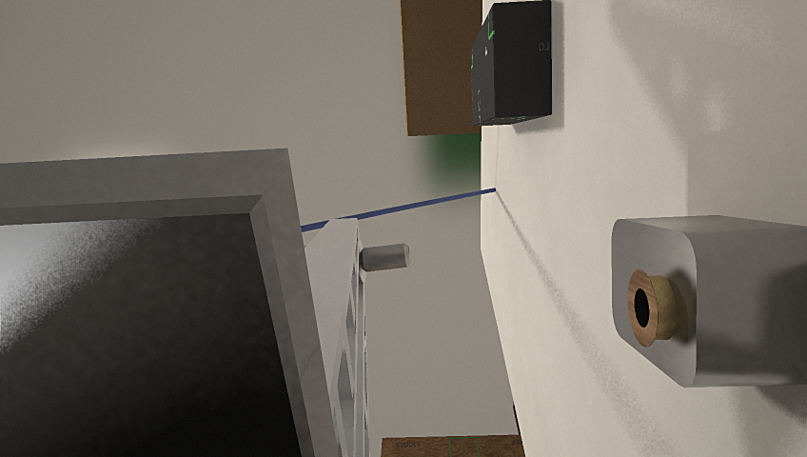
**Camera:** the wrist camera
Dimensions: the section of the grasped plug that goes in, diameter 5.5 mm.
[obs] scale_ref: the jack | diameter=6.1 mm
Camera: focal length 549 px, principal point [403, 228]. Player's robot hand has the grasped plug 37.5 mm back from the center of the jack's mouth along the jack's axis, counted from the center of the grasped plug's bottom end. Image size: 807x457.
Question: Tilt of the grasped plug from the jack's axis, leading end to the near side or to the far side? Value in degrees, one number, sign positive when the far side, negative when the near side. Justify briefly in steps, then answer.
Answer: If it were straight, the grasped plug would be seen about 92° from end-on
It's seen about 94° from end-on
Its back end leans 94 - 92 = 2° to the far side, so its leading end points to the near side
Final answer: -2

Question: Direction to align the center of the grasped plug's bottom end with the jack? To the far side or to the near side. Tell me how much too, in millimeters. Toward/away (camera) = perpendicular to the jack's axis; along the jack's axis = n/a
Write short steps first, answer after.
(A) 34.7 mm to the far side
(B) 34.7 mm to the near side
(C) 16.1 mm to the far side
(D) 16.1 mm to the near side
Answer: Leading end at [409, 254], jack at [641, 307]
Gap along the axis ≈ 37.5 mm
Pushed straight in, it lands at [577, 248]
Its miss has a component of 58.0 px to the far side
Scale that way ≈ 1.67 px/mm
Offset = 58.0 / 1.67 = 34.7 mm
Final answer: B

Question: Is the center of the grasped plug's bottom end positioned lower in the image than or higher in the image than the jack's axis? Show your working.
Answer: Leading end at [409, 254], jack at [641, 307]
Gap along the axis ≈ 37.5 mm
Pushed straight in, it lands at [577, 248]
Its miss has a component of 60.1 px toward the top of the picture
Scale that way ≈ 5.3 px/mm
Offset = 60.1 / 5.3 = 11.3 mm
Final answer: higher

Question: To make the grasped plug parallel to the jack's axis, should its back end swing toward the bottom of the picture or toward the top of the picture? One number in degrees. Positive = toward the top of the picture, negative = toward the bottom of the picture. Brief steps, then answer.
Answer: Leading end at [409, 254]
10 mm back along its center line: [365, 259]
If it were straight, that would be at [365, 256]
The difference has a component of 3.5 px toward the bottom of the picture
At about 4.42 px/mm, that's 3.5 / 4.42 = 0.8 mm
Its back end leans asin(0.8 / 10) = 5° that way, so its leading end points toward the top of the picture
Final answer: 5

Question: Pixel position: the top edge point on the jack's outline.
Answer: [640, 288]

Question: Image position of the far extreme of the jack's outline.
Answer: [634, 306]

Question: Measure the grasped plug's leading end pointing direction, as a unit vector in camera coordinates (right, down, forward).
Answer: [0.99, -0.12, -0.08]
